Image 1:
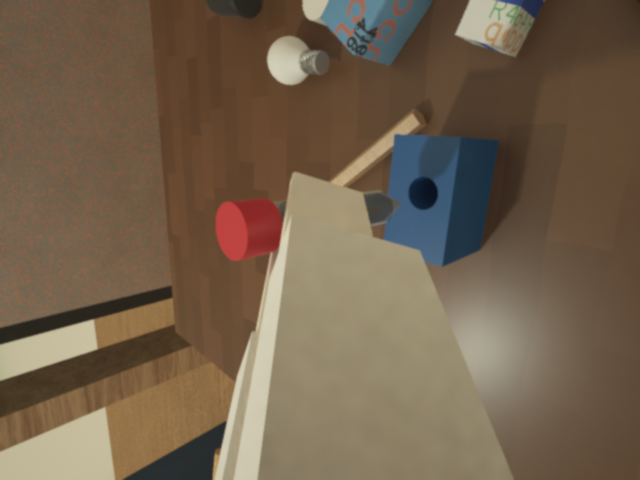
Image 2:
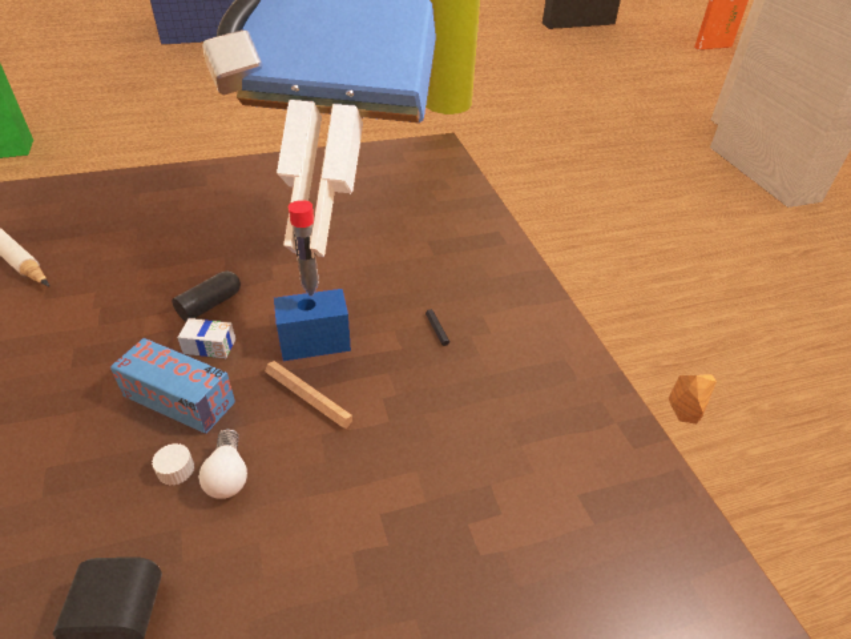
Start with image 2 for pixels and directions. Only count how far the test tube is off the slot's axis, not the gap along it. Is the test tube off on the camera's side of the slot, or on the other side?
the camera's side
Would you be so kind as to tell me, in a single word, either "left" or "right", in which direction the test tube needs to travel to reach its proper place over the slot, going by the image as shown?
left
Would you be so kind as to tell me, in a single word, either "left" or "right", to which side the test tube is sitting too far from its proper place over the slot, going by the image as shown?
right
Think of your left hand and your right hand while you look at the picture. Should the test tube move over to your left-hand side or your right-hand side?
It should move over to the left-hand side.
